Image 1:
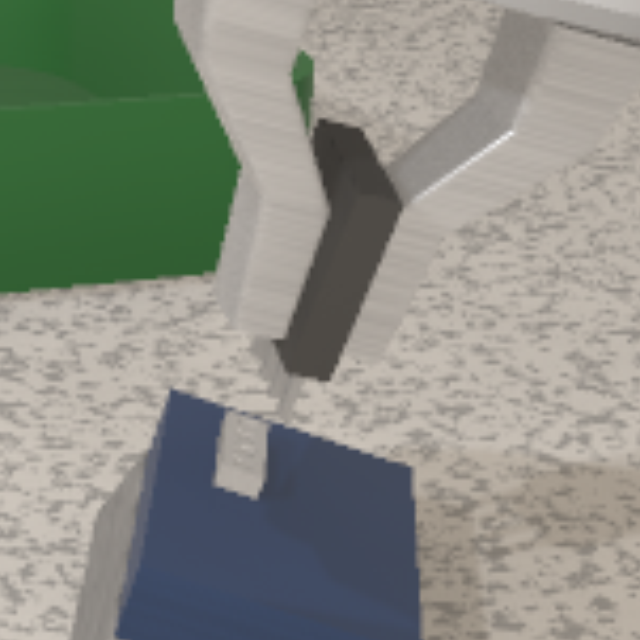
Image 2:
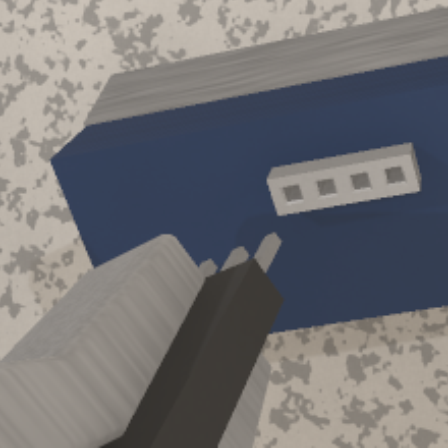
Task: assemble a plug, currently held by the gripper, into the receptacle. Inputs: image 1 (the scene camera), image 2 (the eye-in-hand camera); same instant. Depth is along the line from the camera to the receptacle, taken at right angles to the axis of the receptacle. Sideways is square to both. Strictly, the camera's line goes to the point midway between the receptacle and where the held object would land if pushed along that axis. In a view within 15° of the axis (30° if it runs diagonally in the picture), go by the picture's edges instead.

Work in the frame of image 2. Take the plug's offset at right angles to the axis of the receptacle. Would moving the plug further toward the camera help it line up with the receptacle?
Yes

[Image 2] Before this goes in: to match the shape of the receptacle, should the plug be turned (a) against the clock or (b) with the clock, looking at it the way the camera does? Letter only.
b

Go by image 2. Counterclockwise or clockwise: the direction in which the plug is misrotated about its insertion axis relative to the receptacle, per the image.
counterclockwise

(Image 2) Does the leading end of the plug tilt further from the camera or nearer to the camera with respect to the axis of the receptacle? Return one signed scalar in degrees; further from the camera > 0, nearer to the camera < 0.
-5

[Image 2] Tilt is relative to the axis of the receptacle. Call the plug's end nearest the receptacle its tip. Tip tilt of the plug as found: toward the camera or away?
As found, the tip is tilted 5° toward the camera.

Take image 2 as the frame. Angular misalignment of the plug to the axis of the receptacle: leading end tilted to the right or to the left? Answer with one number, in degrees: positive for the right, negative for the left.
5

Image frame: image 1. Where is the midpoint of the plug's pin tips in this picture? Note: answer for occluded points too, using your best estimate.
[268, 385]

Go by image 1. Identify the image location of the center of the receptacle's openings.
[245, 443]

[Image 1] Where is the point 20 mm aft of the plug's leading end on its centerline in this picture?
[322, 253]

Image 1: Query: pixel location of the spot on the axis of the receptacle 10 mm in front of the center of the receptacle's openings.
[269, 378]

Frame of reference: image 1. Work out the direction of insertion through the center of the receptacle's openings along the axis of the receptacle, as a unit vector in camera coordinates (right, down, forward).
[-0.30, 0.88, 0.38]

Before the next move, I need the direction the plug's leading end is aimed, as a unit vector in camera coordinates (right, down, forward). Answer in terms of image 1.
[-0.31, 0.82, 0.48]

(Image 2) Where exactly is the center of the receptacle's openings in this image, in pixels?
[343, 185]

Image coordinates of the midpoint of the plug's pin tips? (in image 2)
[225, 258]

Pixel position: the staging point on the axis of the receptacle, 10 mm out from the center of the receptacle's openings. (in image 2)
[330, 230]

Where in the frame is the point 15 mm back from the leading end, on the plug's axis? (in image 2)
[162, 362]

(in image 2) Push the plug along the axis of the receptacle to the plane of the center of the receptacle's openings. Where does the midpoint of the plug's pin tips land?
[256, 195]

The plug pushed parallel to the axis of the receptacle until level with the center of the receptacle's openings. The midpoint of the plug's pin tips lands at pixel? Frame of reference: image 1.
[235, 475]
